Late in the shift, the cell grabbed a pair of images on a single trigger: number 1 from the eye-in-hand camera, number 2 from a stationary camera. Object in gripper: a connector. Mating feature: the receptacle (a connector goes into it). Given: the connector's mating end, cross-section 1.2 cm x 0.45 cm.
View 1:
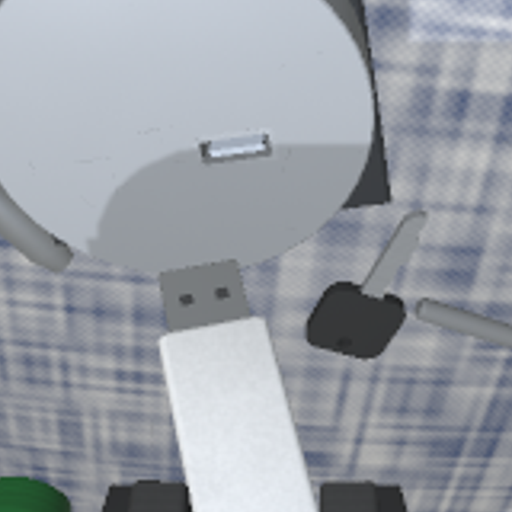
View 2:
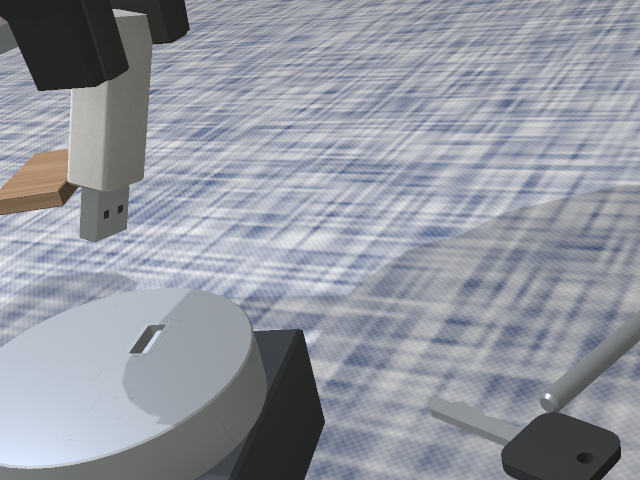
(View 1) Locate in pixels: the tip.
(198, 273)
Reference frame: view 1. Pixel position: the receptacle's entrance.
(235, 149)
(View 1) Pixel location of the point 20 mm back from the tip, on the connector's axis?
(224, 389)
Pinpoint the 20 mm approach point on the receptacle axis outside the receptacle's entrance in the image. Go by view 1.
(229, 222)
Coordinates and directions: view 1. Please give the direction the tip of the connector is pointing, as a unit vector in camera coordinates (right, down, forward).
[-0.24, -0.72, 0.64]
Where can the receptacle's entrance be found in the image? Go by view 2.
(147, 338)
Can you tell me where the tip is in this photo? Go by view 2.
(103, 233)
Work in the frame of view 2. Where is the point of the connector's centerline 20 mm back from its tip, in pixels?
(108, 146)
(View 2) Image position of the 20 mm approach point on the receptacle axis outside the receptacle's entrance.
(124, 266)
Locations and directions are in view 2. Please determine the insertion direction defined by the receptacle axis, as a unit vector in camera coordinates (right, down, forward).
[0.20, 0.88, 0.43]
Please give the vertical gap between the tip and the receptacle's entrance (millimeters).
31
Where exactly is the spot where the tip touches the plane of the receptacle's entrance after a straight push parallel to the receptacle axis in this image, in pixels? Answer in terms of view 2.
(141, 349)
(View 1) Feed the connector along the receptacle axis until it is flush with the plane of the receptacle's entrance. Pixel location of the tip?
(211, 154)
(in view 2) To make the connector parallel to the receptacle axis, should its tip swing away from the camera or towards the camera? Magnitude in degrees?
1° away
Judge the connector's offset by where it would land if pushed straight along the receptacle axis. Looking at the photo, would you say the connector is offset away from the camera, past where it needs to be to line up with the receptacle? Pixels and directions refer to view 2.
No
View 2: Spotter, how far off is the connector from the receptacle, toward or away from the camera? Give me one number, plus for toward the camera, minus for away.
+4 mm
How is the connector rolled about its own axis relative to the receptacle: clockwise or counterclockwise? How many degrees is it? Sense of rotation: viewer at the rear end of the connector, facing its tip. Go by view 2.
9° clockwise
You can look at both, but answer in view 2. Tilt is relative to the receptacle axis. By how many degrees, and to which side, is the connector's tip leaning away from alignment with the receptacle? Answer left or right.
20 degrees, left
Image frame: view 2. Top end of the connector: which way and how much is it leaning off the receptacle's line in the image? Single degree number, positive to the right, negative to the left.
20°
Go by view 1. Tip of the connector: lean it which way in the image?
Right
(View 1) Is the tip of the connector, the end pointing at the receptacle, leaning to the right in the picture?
No
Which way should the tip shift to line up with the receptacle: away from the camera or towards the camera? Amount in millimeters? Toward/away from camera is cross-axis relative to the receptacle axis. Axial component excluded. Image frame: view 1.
2 mm towards
